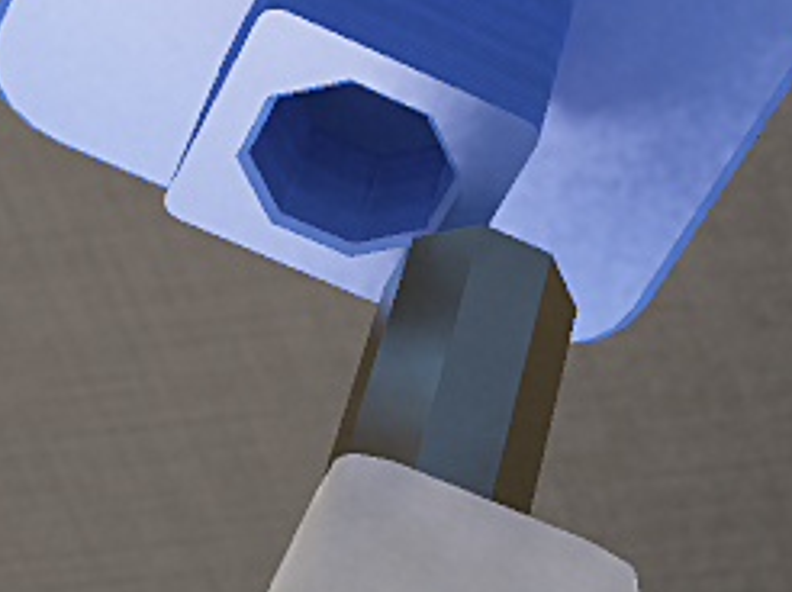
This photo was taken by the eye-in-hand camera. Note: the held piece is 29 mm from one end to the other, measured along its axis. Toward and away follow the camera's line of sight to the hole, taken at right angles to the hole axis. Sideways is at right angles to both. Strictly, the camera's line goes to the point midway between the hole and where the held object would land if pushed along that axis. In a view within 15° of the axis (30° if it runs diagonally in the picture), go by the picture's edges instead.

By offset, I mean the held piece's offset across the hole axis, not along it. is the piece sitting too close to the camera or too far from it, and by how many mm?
too far from the camera, 4 mm
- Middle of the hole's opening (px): [350, 170]
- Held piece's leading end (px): [480, 298]
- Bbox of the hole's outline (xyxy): [250, 89, 449, 247]
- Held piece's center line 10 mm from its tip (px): [440, 446]
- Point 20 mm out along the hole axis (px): [243, 478]
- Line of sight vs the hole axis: 39°
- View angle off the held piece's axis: 41°
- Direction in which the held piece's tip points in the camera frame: [-0.01, -0.59, 0.81]
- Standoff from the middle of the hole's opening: 0.001 m
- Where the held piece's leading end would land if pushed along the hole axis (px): [485, 280]
